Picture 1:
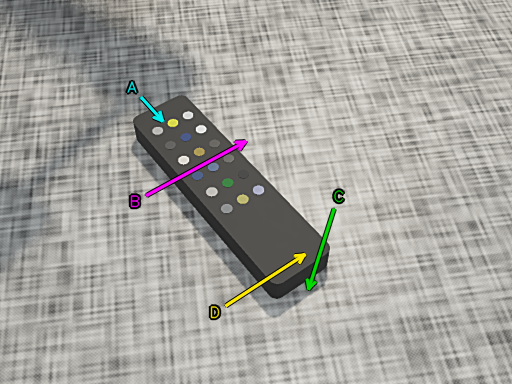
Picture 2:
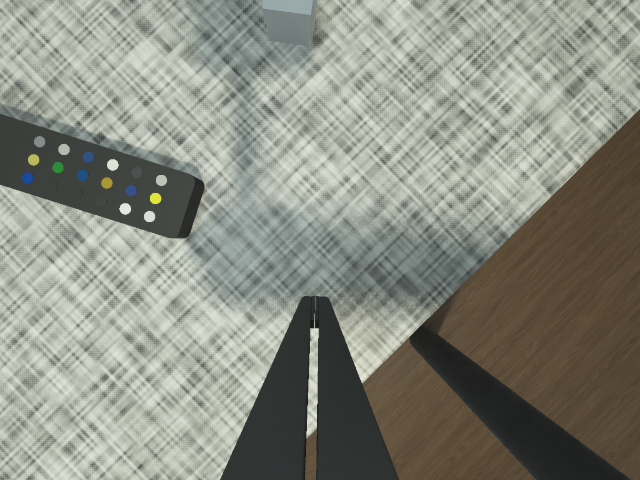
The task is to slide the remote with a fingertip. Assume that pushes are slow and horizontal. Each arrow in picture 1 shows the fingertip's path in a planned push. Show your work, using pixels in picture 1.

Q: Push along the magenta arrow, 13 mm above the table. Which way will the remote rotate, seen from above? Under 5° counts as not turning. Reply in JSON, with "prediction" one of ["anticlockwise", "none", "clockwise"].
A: Center of mass: [224, 187]
Path: [147, 195] to [244, 141]
Looking along the push, its line passes 21 mm left of the center of mass.
Pushing on the left turns it clockwise.
Answer: {"prediction": "clockwise"}
